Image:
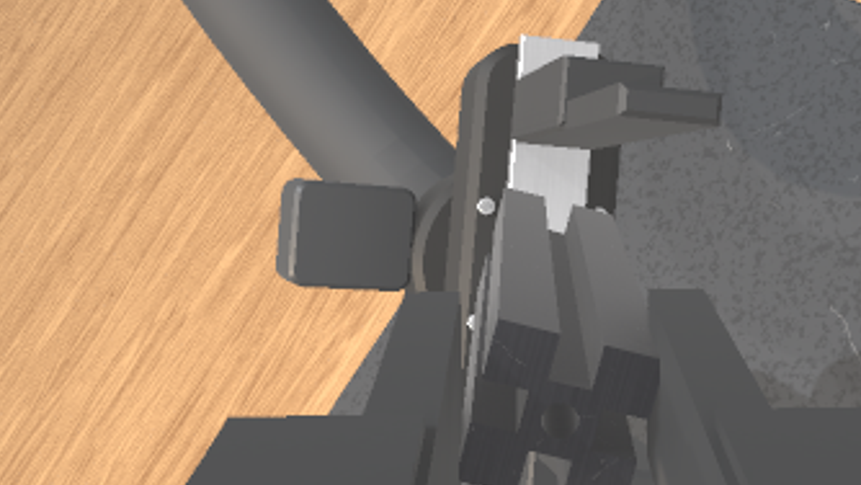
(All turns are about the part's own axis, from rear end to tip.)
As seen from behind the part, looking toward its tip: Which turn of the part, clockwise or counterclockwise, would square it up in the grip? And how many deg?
Counterclockwise, 15 degrees

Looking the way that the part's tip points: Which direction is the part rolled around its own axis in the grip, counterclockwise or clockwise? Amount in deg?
Clockwise, 15 degrees

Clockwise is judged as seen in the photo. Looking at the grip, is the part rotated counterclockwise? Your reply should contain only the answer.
No

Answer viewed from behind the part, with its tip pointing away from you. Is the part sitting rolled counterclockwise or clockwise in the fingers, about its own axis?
Clockwise
